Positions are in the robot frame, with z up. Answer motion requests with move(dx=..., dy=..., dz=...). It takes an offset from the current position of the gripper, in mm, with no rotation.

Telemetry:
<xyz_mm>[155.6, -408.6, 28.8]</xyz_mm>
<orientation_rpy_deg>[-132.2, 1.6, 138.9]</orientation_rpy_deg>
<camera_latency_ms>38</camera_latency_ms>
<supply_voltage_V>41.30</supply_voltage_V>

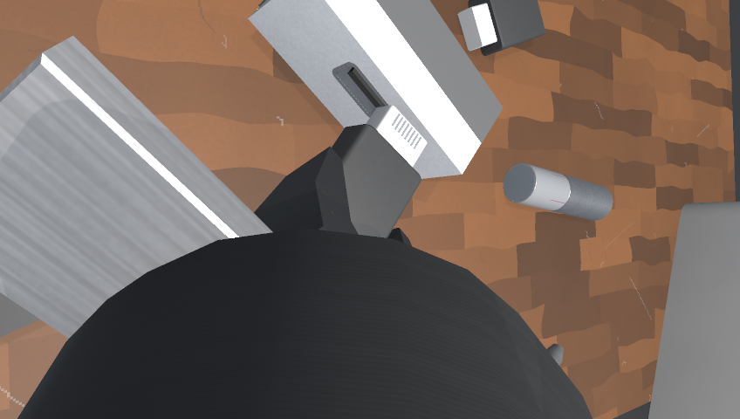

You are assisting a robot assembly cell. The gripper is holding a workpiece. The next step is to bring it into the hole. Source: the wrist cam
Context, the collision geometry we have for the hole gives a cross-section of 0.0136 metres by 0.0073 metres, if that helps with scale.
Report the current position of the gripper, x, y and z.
[155.6, -408.6, 28.8]

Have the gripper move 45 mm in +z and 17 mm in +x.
move(dx=17.0, dy=0.0, dz=45.0)
